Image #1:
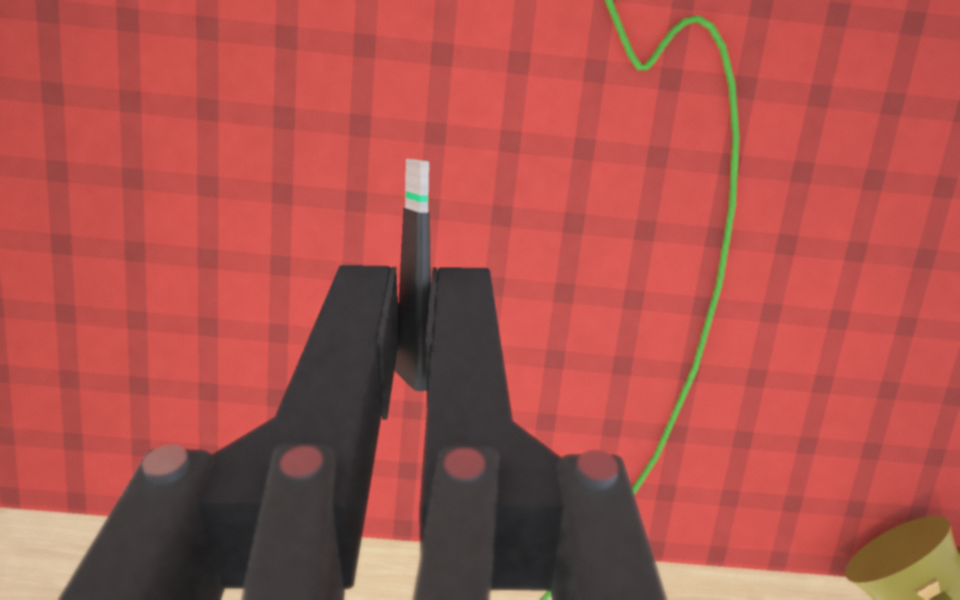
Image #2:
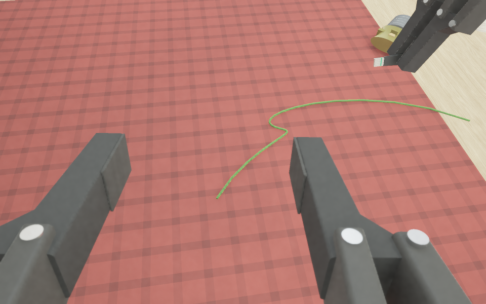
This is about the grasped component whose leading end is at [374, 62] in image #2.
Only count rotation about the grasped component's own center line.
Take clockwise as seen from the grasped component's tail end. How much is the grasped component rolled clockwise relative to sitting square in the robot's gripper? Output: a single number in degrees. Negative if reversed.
26
